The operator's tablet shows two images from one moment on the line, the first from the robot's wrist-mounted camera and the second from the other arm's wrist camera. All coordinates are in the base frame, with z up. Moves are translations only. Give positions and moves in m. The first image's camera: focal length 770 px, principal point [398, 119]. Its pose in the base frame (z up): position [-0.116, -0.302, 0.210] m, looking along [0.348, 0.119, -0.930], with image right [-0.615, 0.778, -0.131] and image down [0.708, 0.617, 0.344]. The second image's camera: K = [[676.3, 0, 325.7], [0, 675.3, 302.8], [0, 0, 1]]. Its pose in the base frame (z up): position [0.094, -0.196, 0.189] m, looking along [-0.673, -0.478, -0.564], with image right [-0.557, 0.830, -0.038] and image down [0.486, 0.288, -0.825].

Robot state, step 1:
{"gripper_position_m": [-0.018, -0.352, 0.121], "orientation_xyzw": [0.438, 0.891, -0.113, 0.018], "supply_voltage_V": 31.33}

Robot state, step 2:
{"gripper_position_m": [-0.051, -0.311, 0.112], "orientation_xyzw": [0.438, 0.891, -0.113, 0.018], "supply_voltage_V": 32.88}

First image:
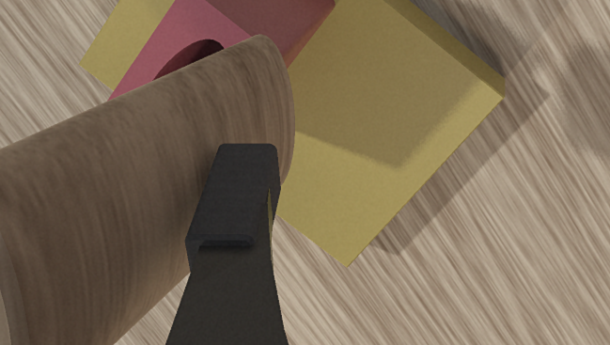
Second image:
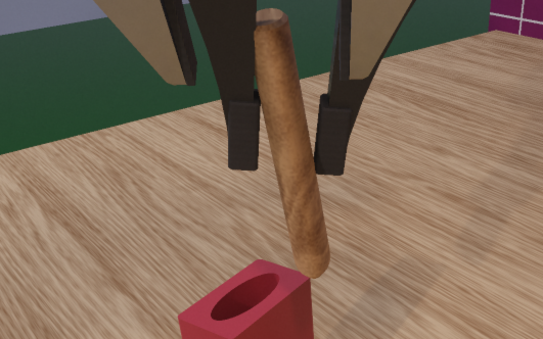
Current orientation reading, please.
[0.438, 0.891, -0.113, 0.018]
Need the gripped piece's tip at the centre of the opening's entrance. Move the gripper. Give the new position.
[-0.036, -0.327, 0.101]
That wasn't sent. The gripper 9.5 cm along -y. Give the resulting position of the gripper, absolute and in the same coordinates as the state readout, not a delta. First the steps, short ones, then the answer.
Now at [-0.051, -0.311, 0.112]
Move by [0.000, -0.095, 0.000]
x: -0.051 + 0.000 = -0.051
y: -0.311 - 0.095 = -0.406
z: 0.112 + 0.000 = 0.112
Answer: [-0.051, -0.406, 0.112]
